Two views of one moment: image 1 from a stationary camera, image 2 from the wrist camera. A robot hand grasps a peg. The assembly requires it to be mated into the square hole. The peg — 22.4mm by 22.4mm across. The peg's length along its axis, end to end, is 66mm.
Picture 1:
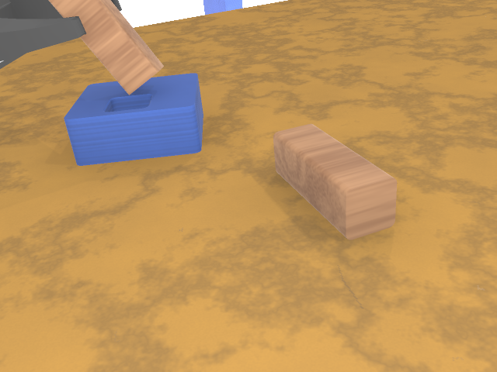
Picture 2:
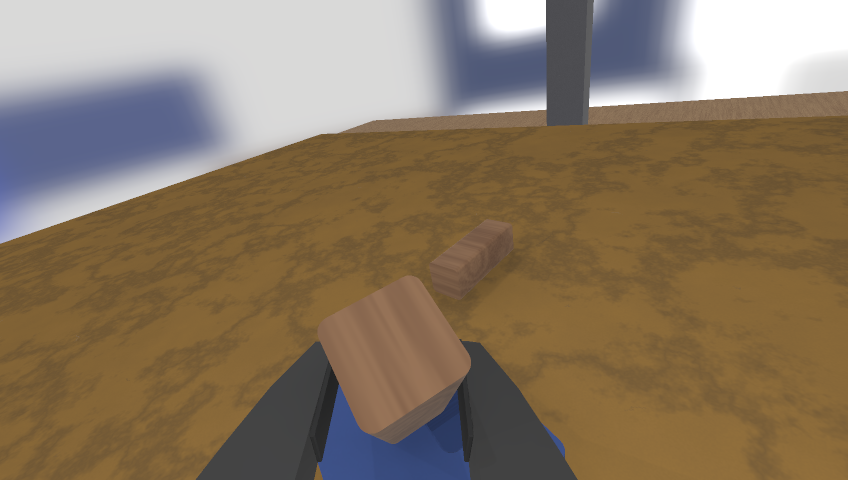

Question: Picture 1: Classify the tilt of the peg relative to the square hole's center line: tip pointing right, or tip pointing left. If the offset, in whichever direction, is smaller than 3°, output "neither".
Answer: Right

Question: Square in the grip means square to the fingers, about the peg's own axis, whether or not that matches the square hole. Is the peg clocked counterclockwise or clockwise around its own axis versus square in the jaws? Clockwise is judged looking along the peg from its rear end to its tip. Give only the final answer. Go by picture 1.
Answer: Counterclockwise

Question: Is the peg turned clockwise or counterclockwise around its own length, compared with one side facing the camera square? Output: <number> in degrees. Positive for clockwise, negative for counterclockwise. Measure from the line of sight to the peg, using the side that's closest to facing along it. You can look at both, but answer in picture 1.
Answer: 16.2

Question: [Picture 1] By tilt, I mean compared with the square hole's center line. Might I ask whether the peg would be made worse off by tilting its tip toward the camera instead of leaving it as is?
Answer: Yes

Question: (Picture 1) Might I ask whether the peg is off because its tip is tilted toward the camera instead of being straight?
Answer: Yes

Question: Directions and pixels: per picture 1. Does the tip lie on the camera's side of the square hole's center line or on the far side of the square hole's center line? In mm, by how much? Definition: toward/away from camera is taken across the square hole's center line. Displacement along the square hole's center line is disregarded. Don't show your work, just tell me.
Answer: Far side, 12.7 mm

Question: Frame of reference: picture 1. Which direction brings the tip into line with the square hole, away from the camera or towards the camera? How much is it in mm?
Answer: Towards, 12.7 mm

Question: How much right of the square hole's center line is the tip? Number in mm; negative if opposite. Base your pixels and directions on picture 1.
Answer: 12.6

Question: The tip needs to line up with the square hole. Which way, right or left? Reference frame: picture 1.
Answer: Left

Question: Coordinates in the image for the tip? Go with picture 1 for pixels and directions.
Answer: (146, 80)

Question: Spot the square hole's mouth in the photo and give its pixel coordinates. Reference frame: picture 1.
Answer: (128, 102)

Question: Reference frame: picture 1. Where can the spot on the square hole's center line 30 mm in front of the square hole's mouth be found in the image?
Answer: (117, 49)

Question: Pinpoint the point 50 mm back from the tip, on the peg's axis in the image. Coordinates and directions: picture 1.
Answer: (87, 8)

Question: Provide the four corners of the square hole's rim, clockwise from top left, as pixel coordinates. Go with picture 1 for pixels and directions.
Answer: (111, 98), (152, 93), (147, 107), (103, 112)

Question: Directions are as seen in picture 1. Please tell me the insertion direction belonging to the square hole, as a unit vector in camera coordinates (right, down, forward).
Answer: [0.09, 0.88, 0.46]

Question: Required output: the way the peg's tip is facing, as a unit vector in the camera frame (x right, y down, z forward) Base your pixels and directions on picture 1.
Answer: [0.60, 0.74, 0.29]

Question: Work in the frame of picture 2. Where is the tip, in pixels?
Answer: (403, 396)

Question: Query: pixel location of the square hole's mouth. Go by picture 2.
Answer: (457, 406)

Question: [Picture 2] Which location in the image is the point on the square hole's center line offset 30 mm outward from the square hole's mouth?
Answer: (445, 343)

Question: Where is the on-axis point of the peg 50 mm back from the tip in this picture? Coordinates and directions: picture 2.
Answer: (396, 364)

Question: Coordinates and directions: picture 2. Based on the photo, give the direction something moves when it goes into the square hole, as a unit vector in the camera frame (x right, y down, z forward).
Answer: [0.17, 0.87, 0.46]

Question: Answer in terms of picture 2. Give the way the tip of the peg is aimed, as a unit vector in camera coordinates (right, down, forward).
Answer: [-0.02, 0.52, 0.85]

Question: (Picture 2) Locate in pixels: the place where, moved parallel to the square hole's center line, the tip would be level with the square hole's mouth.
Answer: (407, 410)

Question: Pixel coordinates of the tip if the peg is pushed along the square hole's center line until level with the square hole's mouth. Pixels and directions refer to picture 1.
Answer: (149, 92)

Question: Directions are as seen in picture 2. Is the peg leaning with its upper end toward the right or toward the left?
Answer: Its upper end is leaning toward the right.

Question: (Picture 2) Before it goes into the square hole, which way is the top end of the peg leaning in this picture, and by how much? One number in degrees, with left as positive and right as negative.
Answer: -3.8°
